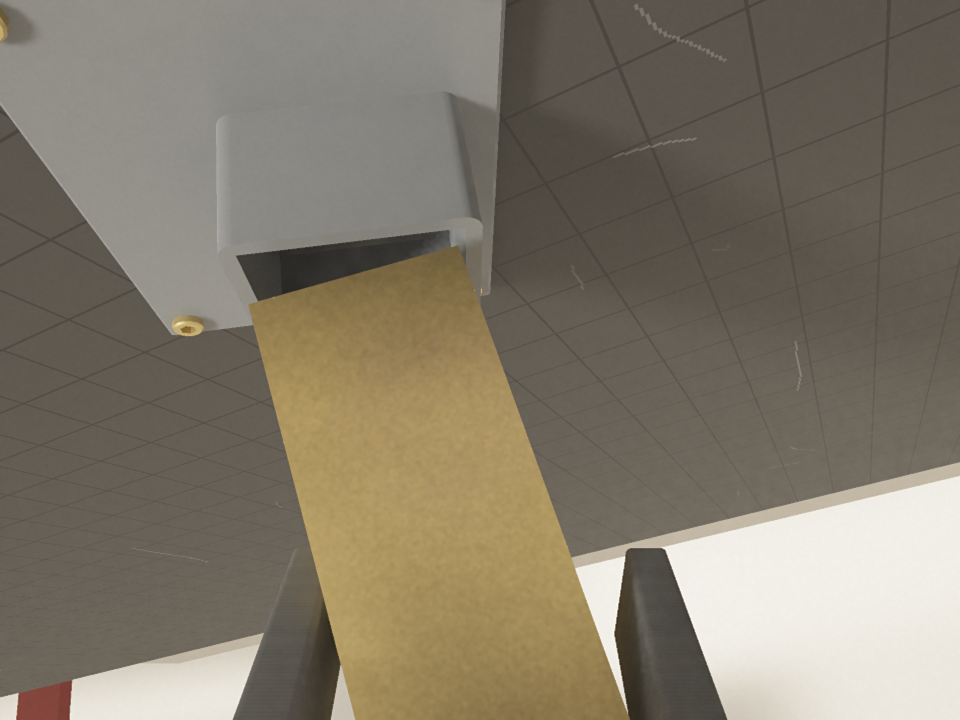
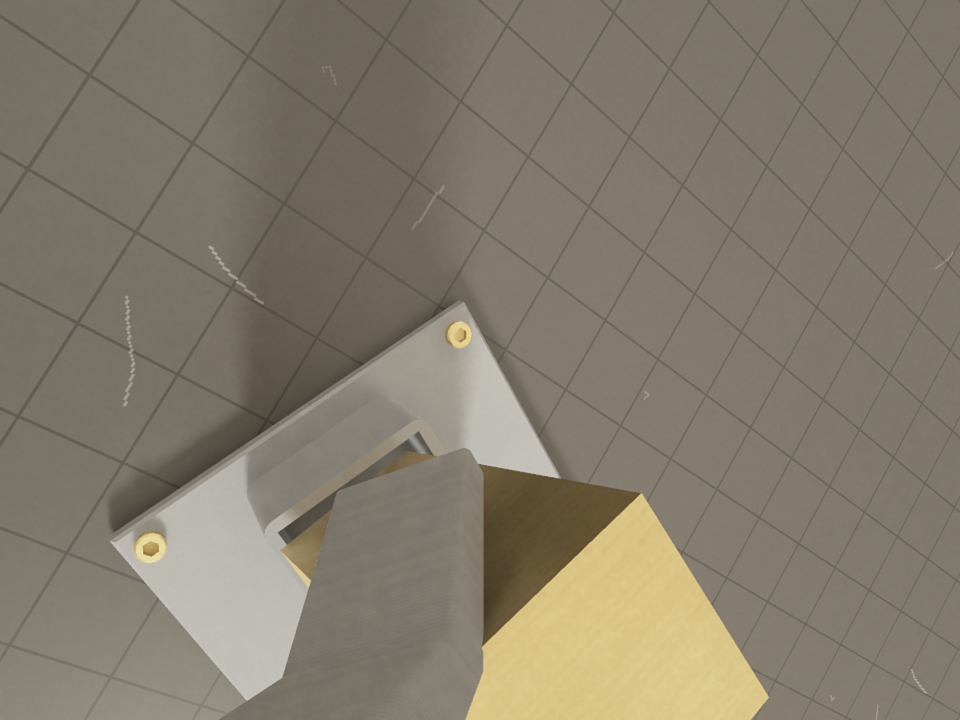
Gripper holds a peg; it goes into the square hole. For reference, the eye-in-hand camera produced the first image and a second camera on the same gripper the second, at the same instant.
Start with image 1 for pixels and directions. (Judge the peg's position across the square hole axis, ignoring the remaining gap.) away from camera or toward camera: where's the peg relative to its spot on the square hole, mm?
toward camera, 3 mm
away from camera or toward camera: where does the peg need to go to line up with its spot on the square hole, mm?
away from camera, 3 mm
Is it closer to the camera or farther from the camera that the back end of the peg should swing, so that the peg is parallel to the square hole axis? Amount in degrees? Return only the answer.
Closer, 6 degrees
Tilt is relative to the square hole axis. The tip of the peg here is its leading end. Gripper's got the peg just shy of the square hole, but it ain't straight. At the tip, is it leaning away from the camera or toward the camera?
Toward
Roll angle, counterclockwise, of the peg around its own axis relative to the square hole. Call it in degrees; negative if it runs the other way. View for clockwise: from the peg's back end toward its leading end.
0
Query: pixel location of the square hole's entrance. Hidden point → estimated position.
(365, 299)
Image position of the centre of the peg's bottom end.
(366, 315)
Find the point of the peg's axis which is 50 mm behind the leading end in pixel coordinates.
(465, 635)
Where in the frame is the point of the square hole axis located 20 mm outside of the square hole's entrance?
(377, 412)
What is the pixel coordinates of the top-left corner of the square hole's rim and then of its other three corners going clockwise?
(235, 255), (465, 227), (465, 333), (285, 357)
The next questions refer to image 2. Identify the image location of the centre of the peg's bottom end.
(388, 558)
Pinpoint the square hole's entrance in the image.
(392, 542)
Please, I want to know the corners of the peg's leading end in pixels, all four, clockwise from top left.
(280, 550), (405, 450), (485, 566), (371, 670)
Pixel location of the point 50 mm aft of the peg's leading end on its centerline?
(502, 627)
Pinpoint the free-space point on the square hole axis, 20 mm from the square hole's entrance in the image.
(427, 584)
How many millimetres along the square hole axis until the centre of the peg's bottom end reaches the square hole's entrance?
4 mm
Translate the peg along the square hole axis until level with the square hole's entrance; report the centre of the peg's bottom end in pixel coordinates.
(382, 550)
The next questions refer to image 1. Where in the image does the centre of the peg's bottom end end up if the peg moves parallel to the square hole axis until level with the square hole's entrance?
(363, 291)
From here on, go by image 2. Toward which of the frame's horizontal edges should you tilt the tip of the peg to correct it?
Toward the top edge
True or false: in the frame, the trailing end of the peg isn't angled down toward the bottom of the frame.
True
